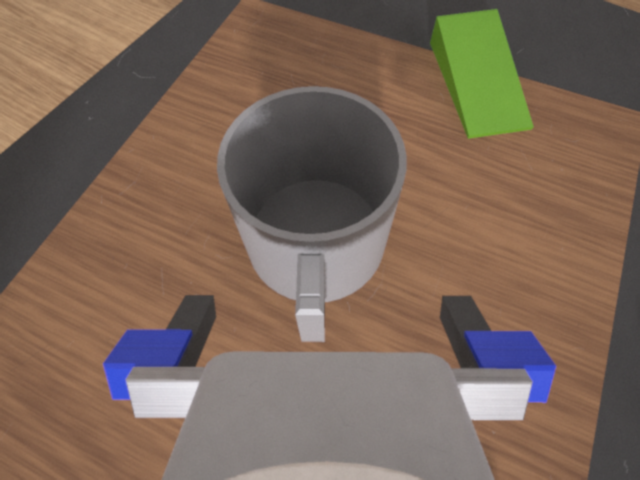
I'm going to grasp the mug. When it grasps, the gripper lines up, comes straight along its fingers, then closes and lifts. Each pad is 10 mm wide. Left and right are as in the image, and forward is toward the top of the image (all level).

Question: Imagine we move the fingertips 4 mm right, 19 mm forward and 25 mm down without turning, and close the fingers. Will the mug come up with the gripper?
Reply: Yes.

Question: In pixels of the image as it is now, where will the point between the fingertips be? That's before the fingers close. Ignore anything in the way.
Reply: (336, 279)

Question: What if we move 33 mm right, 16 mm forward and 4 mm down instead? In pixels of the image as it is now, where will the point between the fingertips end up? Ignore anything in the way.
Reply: (409, 268)
